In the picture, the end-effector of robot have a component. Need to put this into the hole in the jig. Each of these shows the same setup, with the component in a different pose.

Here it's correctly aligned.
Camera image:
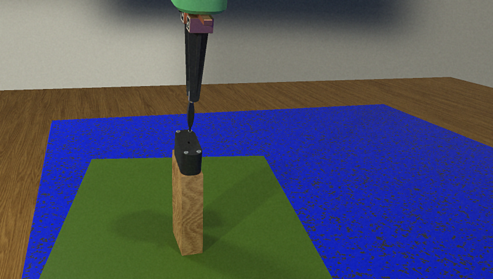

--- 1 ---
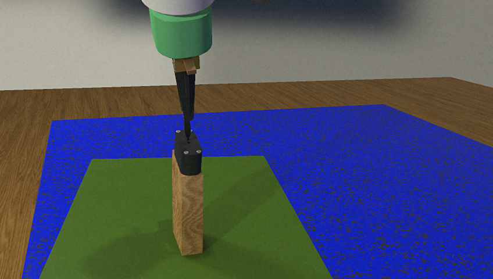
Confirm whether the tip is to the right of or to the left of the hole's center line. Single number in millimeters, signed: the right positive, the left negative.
-1.6
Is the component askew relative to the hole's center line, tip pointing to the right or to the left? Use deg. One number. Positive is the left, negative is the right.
-4.7
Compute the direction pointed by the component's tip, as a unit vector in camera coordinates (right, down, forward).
[-0.04, 0.66, 0.75]

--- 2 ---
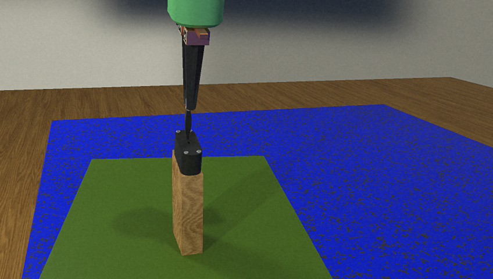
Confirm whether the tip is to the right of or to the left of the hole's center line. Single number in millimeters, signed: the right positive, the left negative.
-2.6
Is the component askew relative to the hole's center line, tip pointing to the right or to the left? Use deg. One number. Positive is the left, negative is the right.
-0.8
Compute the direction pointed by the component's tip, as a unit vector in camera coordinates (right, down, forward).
[-0.09, 0.89, 0.45]

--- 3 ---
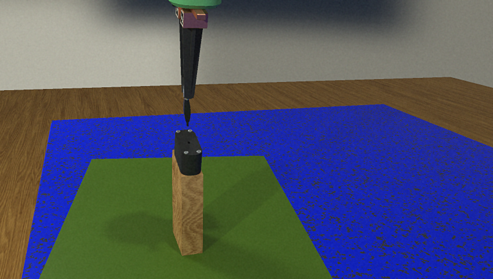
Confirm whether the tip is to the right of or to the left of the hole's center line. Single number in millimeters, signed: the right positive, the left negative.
-3.1
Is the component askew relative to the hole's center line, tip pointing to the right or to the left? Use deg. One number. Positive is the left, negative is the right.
-4.2
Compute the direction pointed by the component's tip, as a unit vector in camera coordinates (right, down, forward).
[-0.04, 0.79, 0.62]

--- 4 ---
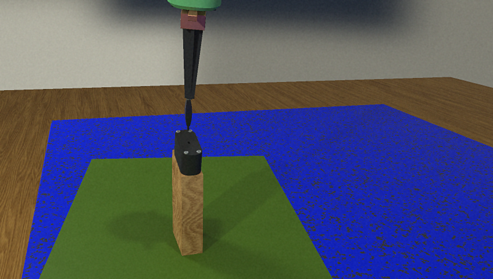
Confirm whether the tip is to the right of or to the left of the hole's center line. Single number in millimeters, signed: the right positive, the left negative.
-2.1
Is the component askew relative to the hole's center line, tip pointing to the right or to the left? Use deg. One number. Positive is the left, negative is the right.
-1.9
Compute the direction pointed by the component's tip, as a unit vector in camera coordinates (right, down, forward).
[-0.06, 0.91, 0.42]

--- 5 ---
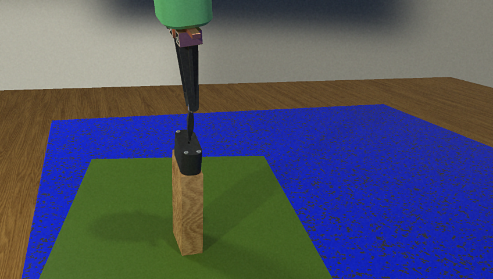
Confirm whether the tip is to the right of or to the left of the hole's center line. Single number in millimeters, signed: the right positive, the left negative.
0.4
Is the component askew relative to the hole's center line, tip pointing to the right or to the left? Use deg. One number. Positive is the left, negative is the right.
-0.3
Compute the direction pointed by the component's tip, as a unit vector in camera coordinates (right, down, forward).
[-0.10, 0.87, 0.48]

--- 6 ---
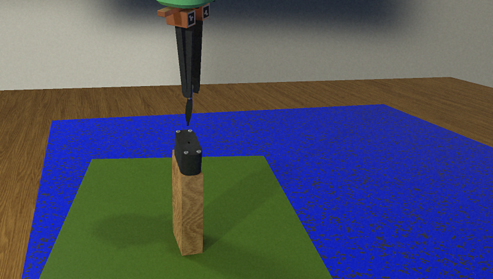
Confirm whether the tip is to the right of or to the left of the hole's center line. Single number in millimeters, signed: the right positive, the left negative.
-2.9
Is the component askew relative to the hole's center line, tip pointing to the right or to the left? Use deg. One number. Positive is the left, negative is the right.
1.5
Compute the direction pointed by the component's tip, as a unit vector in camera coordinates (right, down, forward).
[-0.14, 0.80, 0.59]

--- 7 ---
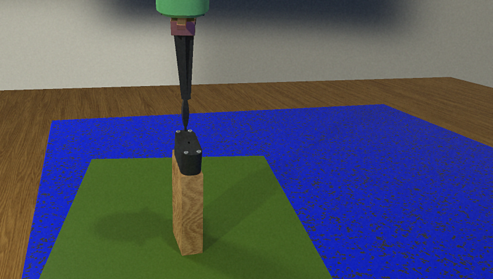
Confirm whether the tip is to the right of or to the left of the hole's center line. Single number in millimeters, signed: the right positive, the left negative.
-5.6
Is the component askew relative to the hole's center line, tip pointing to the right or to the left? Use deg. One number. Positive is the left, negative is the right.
-2.9
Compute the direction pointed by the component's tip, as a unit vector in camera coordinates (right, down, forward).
[-0.04, 0.95, 0.32]
